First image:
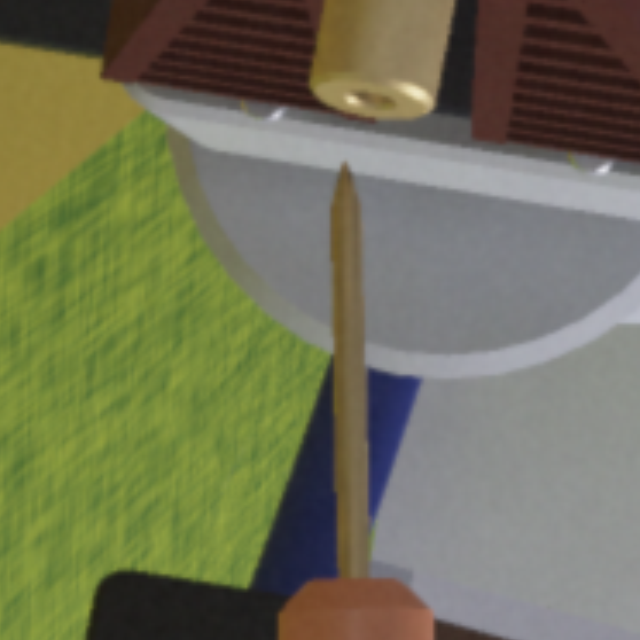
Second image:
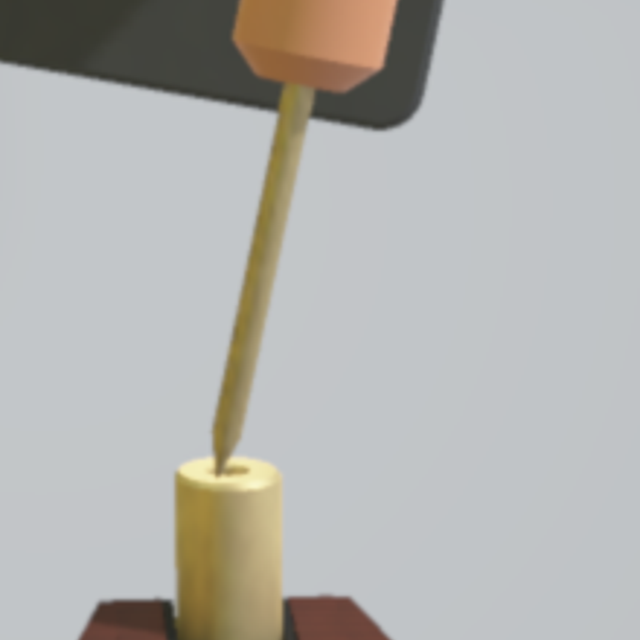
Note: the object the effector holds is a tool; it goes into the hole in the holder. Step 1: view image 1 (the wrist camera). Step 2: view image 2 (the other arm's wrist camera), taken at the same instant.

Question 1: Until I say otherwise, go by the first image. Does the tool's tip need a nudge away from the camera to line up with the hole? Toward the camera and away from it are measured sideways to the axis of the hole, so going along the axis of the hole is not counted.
no

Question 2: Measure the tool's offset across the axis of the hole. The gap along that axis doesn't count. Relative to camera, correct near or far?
Near
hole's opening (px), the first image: (370, 100)
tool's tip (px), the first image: (344, 161)
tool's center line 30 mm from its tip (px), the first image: (355, 618)
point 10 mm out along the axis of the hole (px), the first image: (340, 257)
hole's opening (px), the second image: (227, 470)
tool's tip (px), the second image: (217, 477)
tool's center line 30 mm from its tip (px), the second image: (308, 47)
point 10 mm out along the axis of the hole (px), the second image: (226, 335)
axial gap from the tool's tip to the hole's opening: 1.8 mm
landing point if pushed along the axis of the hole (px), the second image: (217, 502)
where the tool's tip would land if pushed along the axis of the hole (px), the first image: (349, 135)
